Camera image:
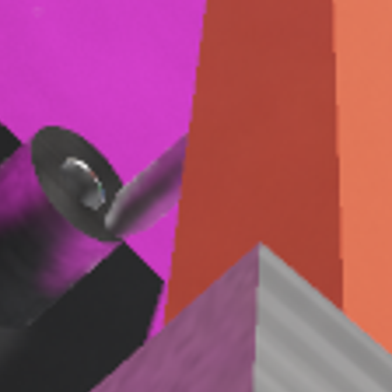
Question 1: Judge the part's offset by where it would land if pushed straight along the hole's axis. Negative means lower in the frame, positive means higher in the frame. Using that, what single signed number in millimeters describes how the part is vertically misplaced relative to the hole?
-5 mm
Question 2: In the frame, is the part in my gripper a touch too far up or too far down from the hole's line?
down
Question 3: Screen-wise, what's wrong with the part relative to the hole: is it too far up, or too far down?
It's too far down on the screen.
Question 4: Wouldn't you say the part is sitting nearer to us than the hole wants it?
Yes
